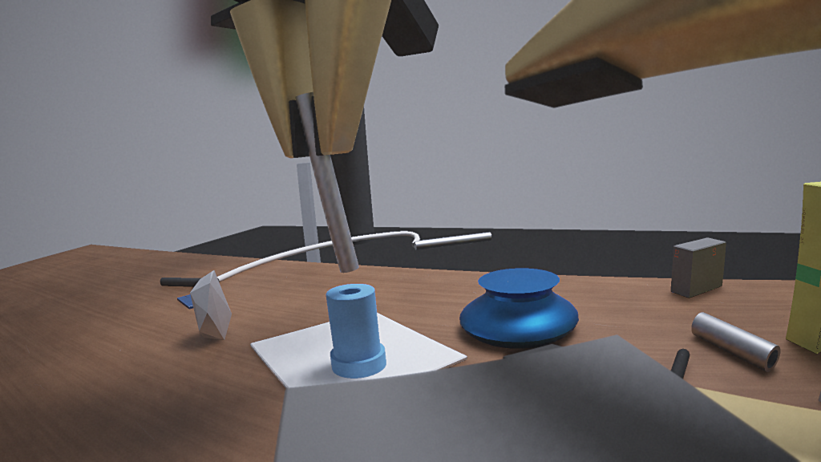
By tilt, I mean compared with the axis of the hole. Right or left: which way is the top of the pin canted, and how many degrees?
Left, 8.8 degrees
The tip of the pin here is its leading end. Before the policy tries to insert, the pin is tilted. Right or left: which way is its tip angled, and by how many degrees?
Right, 8.8 degrees
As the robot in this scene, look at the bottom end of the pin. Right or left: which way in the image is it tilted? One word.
right
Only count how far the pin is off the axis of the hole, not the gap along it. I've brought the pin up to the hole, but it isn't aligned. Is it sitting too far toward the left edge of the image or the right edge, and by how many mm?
The right edge, 0.9 mm
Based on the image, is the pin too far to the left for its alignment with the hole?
No
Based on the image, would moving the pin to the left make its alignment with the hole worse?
No
